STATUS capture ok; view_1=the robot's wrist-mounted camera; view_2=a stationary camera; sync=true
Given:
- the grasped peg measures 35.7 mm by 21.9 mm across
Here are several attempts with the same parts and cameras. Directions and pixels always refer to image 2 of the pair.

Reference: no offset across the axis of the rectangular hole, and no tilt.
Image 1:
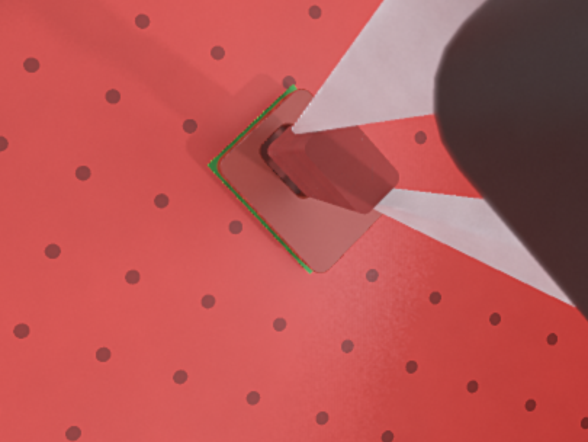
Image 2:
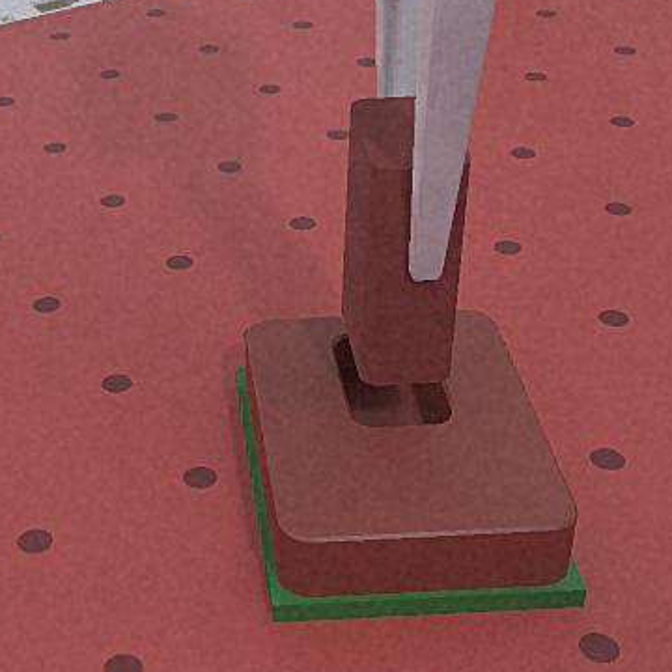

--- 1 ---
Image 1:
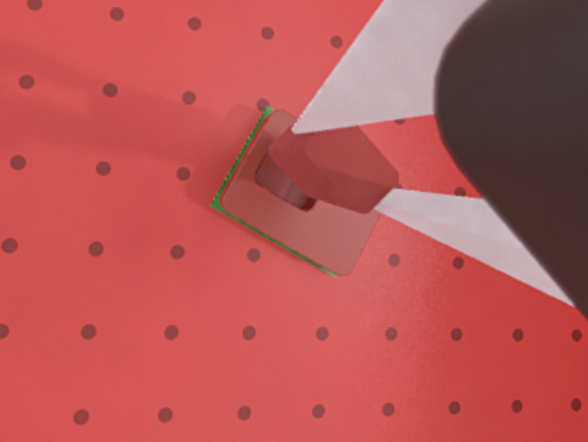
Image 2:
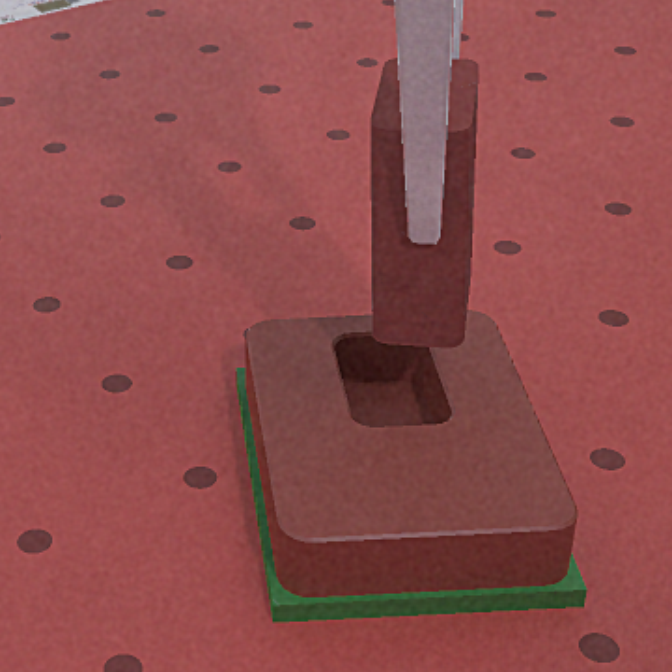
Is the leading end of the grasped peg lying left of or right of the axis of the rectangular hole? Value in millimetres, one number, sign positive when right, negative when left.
6.4

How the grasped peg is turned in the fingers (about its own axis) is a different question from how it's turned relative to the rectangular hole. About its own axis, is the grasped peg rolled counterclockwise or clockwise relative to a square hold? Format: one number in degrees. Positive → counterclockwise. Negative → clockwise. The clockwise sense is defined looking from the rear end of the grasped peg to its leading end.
0

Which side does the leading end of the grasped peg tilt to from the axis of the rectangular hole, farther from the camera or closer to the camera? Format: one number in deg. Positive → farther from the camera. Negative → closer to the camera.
2

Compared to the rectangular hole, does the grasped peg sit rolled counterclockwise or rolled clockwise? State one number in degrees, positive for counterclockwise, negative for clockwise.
-16

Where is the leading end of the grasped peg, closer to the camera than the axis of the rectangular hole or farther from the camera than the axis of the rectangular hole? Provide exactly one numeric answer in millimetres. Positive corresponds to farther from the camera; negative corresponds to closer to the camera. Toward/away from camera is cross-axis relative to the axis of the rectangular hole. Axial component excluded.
6.2
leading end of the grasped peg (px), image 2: x=422, y=303
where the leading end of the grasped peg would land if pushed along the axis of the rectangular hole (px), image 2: x=417, y=364
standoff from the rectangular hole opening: 18.8 mm

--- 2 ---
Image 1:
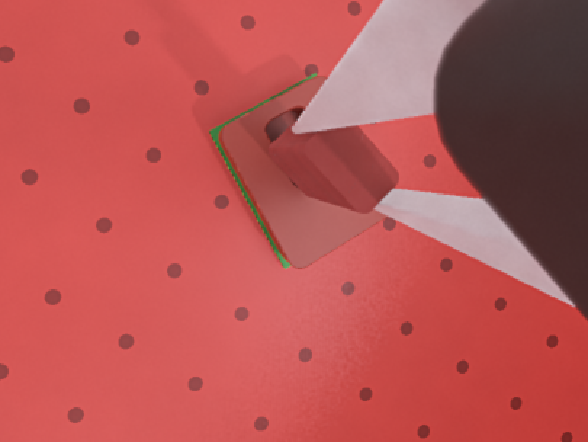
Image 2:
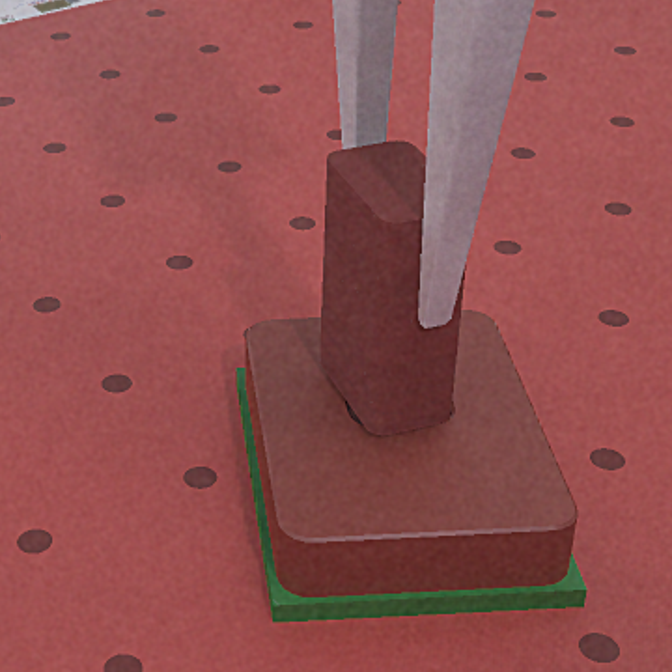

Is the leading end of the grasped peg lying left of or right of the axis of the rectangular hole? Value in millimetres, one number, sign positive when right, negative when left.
-1.8

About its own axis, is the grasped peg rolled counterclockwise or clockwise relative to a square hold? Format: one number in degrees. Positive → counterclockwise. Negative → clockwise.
0

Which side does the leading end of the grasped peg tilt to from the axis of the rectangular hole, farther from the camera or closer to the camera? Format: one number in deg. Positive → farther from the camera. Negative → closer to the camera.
0

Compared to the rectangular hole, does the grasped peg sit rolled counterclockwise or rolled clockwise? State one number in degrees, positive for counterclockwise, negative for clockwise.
15

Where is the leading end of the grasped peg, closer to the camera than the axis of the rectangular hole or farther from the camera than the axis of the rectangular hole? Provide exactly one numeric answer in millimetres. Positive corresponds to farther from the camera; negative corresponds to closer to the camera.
-7.5
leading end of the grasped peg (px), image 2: x=383, y=386
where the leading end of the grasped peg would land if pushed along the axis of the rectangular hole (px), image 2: x=382, y=393
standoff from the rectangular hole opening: 2.3 mm

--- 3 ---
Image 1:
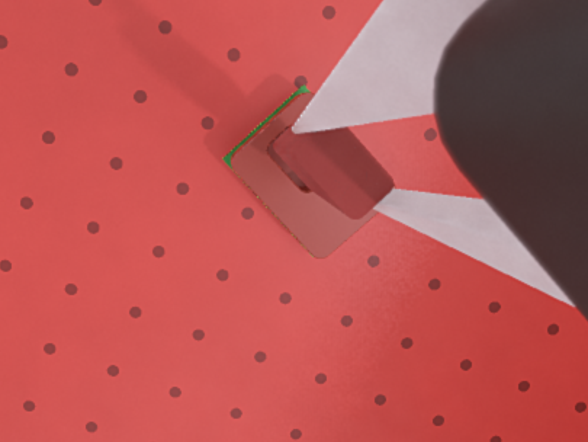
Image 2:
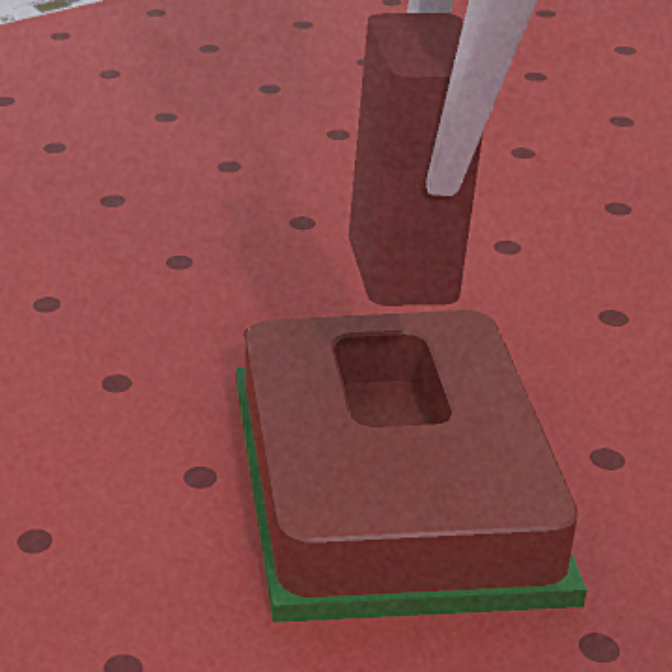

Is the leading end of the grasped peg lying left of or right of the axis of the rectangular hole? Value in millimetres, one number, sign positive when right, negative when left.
0.8

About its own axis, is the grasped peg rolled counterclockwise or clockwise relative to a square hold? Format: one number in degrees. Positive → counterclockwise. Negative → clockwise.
0

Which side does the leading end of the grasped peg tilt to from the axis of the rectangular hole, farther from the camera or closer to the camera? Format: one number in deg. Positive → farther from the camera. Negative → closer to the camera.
-1

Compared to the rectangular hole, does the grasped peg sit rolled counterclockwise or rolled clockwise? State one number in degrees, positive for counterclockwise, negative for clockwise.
0

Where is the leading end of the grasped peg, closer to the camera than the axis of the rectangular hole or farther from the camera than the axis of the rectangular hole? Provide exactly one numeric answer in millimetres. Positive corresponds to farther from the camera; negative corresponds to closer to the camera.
5.4
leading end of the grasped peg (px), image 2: x=402, y=265
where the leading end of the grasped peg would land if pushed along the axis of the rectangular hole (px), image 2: x=395, y=364
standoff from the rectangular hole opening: 30.0 mm

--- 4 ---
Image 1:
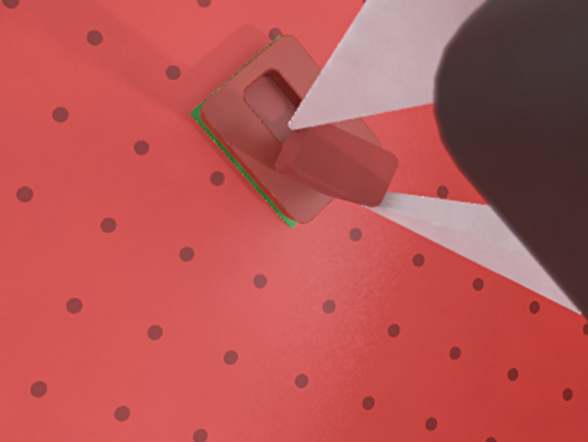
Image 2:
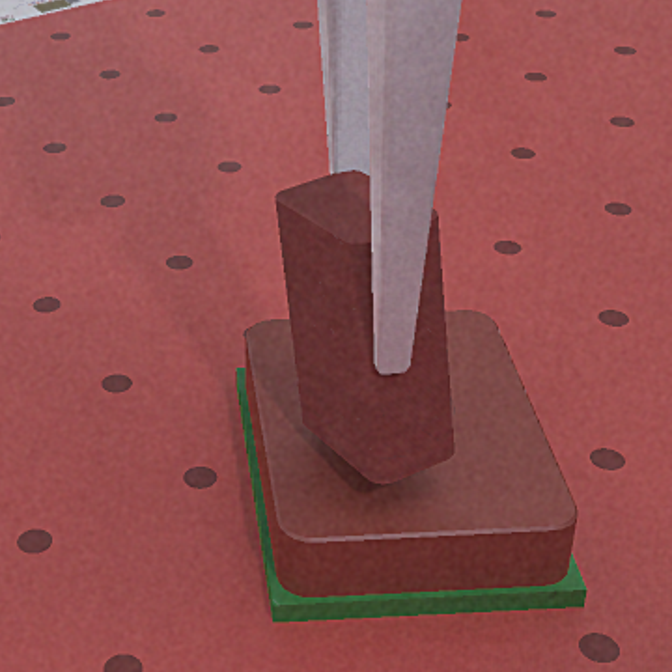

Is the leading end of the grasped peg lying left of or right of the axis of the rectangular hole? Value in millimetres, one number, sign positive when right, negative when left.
-2.6

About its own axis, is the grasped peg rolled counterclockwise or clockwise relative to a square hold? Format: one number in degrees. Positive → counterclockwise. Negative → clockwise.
22

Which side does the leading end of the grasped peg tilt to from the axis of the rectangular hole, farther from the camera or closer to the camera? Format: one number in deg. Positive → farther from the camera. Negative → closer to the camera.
-5

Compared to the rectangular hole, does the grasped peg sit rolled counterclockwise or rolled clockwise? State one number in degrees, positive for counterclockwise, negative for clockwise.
23

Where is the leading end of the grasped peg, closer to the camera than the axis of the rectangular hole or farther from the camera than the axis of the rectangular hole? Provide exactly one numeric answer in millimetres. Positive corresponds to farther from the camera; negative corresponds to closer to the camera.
-34.7
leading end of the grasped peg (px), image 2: x=376, y=435
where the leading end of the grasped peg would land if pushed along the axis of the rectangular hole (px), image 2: x=374, y=463
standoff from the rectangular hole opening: 8.4 mm
